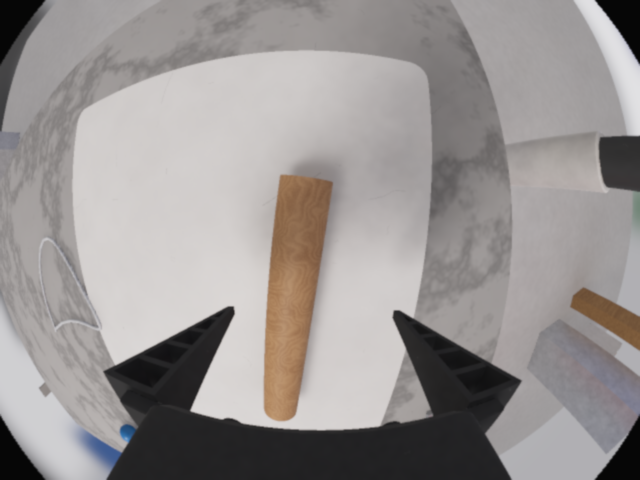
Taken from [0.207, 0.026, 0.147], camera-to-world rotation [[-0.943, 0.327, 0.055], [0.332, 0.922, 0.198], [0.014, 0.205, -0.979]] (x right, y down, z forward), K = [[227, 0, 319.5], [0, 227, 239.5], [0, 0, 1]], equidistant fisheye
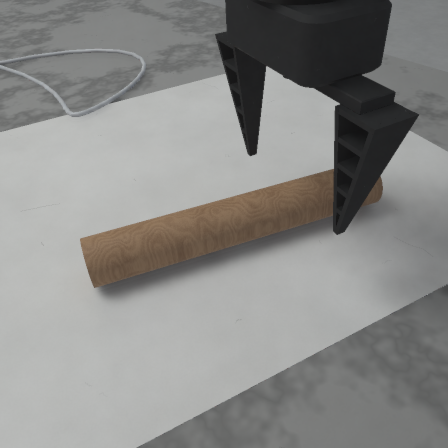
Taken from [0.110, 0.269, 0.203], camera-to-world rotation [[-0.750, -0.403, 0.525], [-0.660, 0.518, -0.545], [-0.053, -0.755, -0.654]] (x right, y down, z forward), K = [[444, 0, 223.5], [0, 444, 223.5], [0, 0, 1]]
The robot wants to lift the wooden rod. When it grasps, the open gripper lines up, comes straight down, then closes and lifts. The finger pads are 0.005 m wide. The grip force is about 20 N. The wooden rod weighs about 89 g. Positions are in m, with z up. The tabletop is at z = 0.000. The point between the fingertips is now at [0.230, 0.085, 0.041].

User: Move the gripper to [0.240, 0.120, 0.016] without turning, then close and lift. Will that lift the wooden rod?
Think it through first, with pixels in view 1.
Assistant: Open fingertips: [256, 336] and [378, 338]
Their height above the table: 0.016 m
Way in: clear.
The fingers overlap it by 0.015 m from their tips.
Width at the pads: 0.030 m
Once gripped, the pads press on it head-on.
Weight: about 89 g
Center of mass: [287, 327], 0.010 m horizontally from the middle of where it's gripped
The pads can hold that.
Answer: Yes.
